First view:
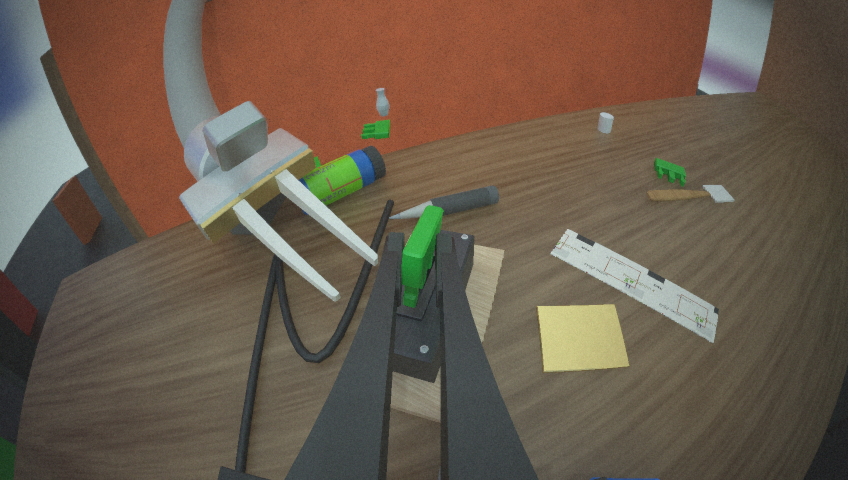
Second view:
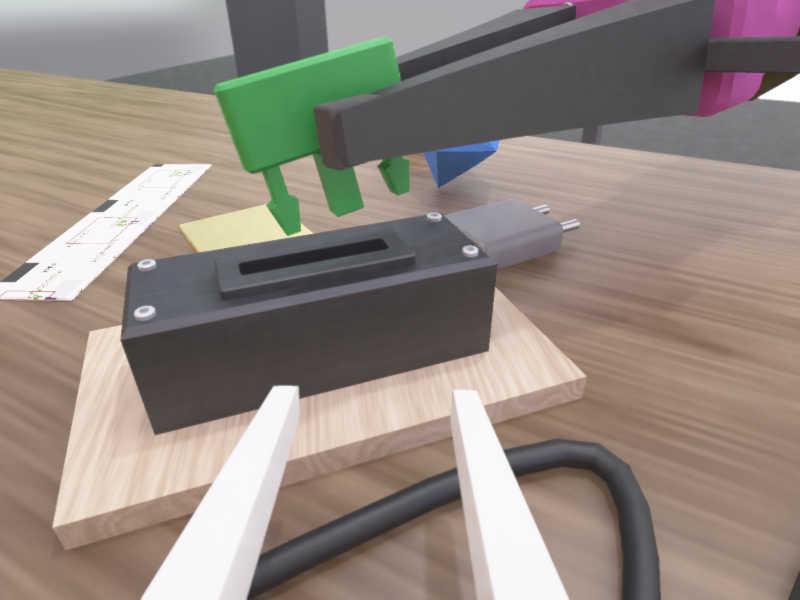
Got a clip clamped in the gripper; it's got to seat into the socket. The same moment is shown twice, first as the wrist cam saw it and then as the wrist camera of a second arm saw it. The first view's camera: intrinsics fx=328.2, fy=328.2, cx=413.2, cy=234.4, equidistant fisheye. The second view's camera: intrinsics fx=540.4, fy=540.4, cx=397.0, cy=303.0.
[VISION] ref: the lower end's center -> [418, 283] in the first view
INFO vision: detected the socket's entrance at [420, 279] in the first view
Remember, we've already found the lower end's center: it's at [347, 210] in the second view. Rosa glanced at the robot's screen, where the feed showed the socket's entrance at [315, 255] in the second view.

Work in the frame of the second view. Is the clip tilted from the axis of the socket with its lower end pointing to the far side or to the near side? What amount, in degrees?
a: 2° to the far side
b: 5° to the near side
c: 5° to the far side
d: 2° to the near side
b
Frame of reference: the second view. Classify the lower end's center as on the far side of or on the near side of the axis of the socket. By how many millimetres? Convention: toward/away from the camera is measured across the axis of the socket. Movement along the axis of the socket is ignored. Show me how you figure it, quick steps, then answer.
The second view: lower end at [347, 210], socket at [315, 255]
The first view: lower end at [418, 283], socket at [420, 279]
Let g be the gap along the axis, d the offset away from the second view's camera, and s the offset to the right in the second view
s ≈ 9.2 mm
In the second view it looks 10.9 mm out along the axis: 0.89 g + 0.46 d - 0.02 s = 10.9
In the first view it looks -1.9 mm out along the axis: 0.62 g - 0.48 d - 0.62 s = -1.9
Solving: g = 9.9 mm, d = 4.9 mm
Answer: far side, 4.9 mm
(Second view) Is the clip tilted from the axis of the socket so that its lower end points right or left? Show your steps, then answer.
Lower end at [347, 210]
30 mm back along its center line: [312, 90]
If it were straight, that would be at [338, 87]
The difference has a component of 26.7 px left
At about 4.37 px/mm, that's 26.7 / 4.37 = 6.1 mm
Its rear end leans asin(6.1 / 30) = 12° that way, so its lower end points right
Answer: right
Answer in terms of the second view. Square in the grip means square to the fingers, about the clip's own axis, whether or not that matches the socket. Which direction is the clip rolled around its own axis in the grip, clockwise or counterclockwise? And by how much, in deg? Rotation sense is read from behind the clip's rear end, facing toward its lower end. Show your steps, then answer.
Across its lower end, its midline runs from [284, 233] to [406, 188]
Square in the fingers, that would run from [290, 237] to [397, 186]
So it's rolled about 15° clockwise
Answer: clockwise, 15°
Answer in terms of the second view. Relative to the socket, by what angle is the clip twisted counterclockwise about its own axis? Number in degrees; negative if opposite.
3
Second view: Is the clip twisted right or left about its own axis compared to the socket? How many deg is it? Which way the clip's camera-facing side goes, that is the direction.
right, 3°
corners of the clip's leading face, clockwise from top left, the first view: [421, 262], [431, 264], [414, 308], [402, 304]
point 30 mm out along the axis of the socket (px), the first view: [415, 242]
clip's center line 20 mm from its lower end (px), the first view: [421, 254]
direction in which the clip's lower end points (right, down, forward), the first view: [-0.08, 0.80, 0.59]
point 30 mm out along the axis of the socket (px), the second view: [302, 139]
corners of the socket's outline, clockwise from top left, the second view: [237, 263], [381, 237], [390, 248], [240, 275]
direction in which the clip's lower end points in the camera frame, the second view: [0.23, 0.85, 0.48]
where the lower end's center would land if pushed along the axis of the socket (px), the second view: [349, 244]
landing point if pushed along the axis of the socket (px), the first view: [419, 294]
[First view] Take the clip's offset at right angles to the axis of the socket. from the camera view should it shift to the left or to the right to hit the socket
to the right
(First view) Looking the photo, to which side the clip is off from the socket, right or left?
Left
